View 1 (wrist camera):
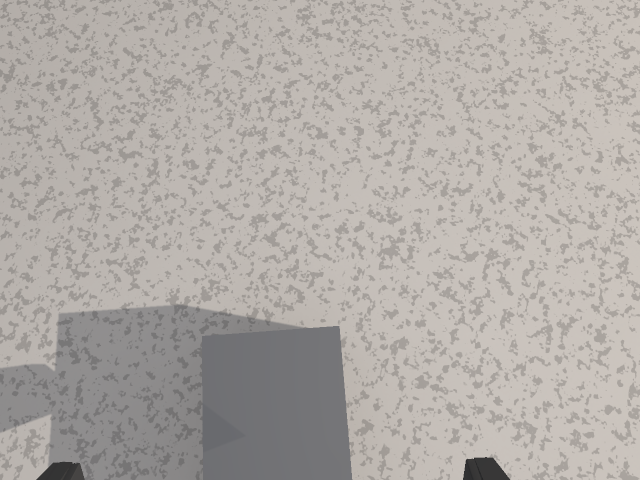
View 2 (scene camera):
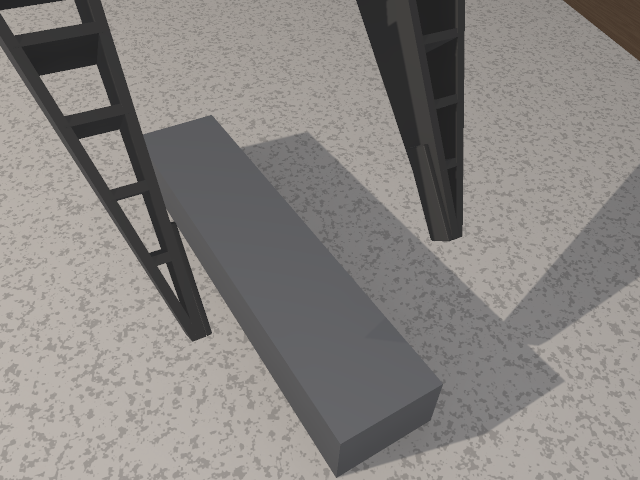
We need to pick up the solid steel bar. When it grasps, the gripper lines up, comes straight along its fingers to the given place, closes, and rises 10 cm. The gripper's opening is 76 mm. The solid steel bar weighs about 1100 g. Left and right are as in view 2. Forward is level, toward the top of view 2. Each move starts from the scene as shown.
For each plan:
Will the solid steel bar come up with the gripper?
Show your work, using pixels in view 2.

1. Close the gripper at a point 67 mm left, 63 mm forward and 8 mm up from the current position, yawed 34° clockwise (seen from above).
Open fingertips: (41, 120) and (250, 139)
Their height above the table: 57 mm
Way in: clear.
Between the pads: nothing. They close 41 mm short of it.
Answer: No

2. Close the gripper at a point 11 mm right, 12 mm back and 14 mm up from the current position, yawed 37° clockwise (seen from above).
Open fingertips: (236, 261) and (530, 302)
Their height above the table: 64 mm
Way in: clear.
Between the pads: nothing. They close 59 mm to the side of it.
Answer: No
